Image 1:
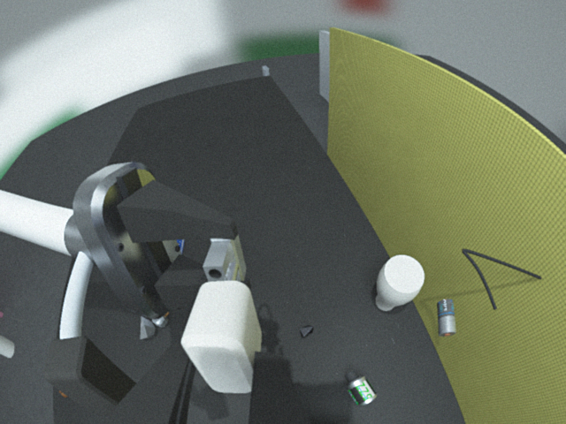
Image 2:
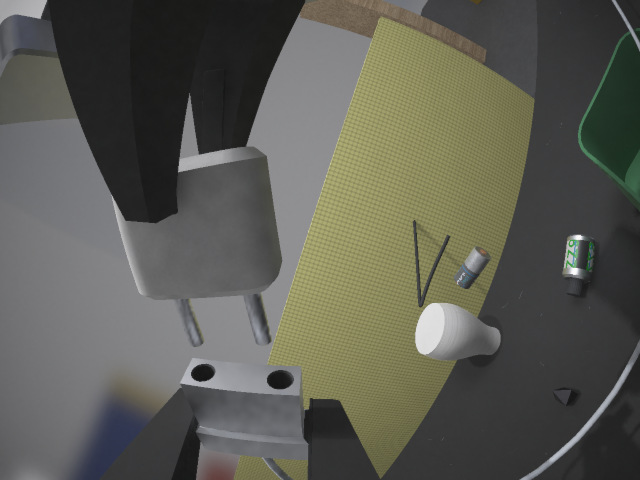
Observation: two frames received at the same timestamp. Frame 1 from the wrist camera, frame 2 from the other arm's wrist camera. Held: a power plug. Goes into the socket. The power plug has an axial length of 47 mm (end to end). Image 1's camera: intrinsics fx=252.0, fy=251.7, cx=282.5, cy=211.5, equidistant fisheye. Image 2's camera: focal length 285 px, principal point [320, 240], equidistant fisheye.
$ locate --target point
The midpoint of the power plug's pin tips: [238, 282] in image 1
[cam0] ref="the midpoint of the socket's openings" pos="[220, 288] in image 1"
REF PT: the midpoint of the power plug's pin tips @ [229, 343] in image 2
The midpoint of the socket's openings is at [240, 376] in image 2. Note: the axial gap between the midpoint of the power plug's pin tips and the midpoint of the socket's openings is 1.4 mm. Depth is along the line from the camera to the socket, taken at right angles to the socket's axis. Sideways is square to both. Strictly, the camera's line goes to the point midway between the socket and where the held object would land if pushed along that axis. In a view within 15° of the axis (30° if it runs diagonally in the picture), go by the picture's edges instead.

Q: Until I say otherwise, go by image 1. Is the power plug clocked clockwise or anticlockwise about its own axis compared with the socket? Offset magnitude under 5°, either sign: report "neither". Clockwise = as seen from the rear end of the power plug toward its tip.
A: neither
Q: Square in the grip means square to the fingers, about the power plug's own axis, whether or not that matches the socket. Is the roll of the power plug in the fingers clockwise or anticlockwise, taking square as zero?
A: Anticlockwise
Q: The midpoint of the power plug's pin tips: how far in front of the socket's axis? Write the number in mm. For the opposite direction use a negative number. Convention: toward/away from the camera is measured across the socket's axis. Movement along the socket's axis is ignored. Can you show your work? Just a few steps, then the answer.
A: Image 1: tip at [238, 282], socket at [220, 288]
Image 2: tip at [229, 343], socket at [240, 376]
Let g be the gap along the axis, d the offset away from image 1's camera, and s the offset to the right in image 1
s ≈ 7.7 mm
In image 1 it looks -4.7 mm out along the axis: 0.76 g + 0.65 d - 0.03 s = -4.7
In image 2 it looks 9.3 mm out along the axis: 0.69 g - 0.5 d + 0.52 s = 9.3
Solving: g = 1.5 mm, d = -8.6 mm
Answer: 8.6
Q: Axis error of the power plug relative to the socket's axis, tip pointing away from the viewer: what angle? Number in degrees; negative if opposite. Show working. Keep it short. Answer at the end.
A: If it were straight, the power plug would be seen about 47° from end-on
It's seen about 41° from end-on
Its rear end leans 47 - 41 = 6° toward the viewer, so its tip points away from the viewer
Answer: 6
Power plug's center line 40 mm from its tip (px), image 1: [224, 356]
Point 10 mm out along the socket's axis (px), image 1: [216, 304]
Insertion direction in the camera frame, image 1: [0.01, -0.50, 0.86]
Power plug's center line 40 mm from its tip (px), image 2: [189, 189]
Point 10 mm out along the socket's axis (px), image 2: [232, 345]
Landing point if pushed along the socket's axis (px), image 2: [230, 346]
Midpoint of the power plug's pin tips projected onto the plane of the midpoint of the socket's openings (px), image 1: [239, 280]
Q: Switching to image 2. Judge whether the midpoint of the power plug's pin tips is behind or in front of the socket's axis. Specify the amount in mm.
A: Behind, 11.5 mm
